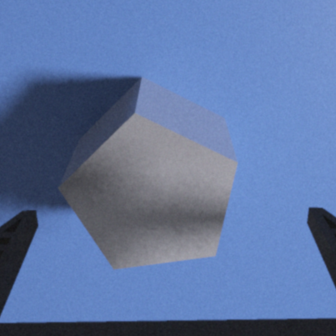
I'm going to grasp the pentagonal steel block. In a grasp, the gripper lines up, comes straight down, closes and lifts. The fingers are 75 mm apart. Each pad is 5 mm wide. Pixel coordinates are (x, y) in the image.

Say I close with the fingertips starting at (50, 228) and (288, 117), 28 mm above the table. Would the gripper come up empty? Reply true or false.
false
